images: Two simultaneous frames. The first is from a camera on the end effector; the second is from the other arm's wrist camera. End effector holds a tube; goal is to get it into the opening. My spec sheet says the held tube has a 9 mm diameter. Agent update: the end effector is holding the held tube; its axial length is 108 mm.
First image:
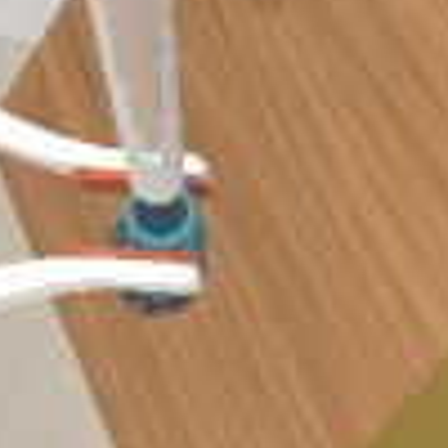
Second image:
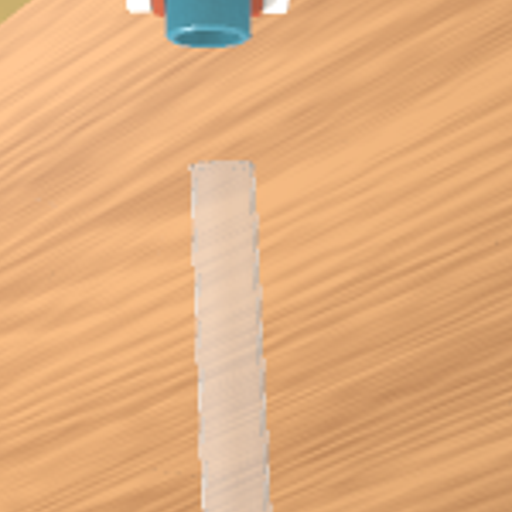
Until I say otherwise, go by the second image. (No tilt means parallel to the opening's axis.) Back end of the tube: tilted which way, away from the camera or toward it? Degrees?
Toward the camera, 3°
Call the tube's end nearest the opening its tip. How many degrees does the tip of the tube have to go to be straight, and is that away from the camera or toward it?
3°, toward the camera
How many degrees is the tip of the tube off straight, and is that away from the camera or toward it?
3°, away from the camera
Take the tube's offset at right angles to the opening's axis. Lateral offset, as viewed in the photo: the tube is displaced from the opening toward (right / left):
Right
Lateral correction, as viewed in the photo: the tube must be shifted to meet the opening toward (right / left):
Left
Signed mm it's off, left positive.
-1.9 mm
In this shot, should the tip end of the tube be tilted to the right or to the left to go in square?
It should be tilted to the right.
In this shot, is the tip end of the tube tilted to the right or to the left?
It's tilted to the left.
